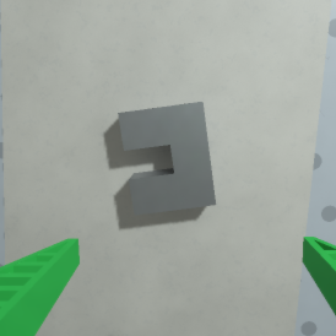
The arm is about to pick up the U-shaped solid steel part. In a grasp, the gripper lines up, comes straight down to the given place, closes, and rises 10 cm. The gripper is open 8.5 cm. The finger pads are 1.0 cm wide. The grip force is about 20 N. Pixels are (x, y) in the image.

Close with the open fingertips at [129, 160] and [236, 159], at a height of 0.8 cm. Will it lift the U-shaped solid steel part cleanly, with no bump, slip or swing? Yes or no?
Yes
